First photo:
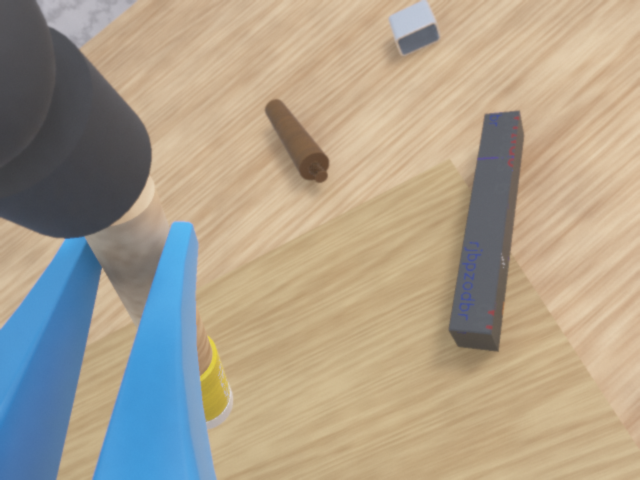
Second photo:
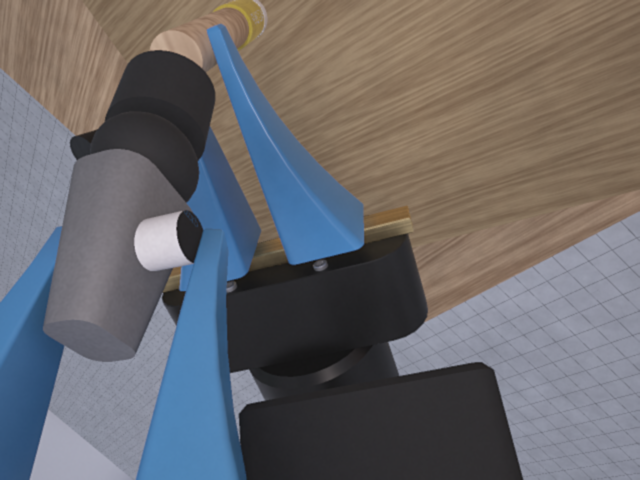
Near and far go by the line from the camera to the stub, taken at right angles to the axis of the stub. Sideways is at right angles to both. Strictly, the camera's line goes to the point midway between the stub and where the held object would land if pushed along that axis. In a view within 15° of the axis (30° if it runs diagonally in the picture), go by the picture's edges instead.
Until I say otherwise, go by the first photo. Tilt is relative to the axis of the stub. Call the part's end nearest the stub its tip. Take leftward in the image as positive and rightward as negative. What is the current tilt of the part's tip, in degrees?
-16.4°
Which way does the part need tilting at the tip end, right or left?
Left
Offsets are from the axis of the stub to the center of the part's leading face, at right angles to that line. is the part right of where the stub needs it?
no
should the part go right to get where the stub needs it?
yes
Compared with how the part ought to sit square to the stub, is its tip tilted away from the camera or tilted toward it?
Away from the camera
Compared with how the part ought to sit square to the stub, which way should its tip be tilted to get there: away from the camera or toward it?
Toward it
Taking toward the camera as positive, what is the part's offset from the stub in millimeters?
4.9 mm
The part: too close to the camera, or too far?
Too close
